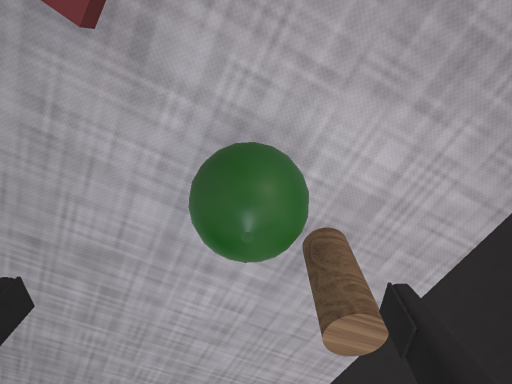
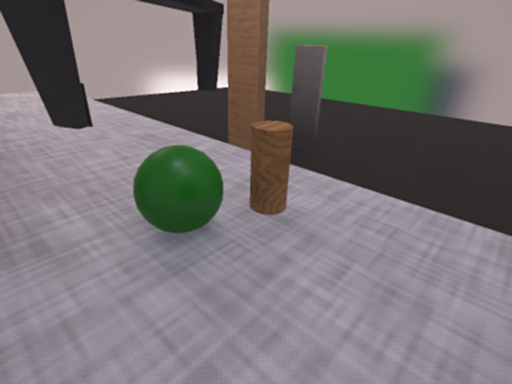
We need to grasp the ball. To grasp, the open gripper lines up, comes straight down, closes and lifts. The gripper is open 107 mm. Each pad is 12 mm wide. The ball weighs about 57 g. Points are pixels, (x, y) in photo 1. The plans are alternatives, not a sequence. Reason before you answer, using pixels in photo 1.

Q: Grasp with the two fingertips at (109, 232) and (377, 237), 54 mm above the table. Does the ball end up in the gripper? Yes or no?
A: Way in: clear.
The fingers overlap it by 2 mm from their tips.
They meet a corner or a slope.
That's too steep for friction to hold.
Answer: No

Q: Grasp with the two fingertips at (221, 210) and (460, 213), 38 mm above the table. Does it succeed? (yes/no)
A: Way in: a finger hits the ball at (216, 229).
Answer: no
